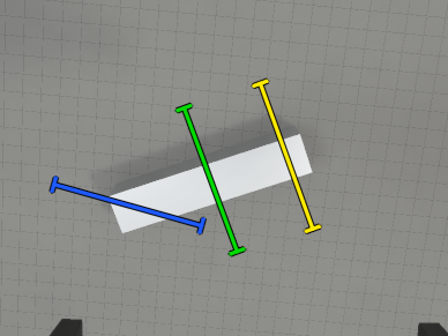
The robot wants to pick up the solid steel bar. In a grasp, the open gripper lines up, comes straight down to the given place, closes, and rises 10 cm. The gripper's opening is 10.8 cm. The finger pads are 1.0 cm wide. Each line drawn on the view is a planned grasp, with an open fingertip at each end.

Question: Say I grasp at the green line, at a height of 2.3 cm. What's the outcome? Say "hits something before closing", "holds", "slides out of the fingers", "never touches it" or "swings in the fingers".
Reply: holds
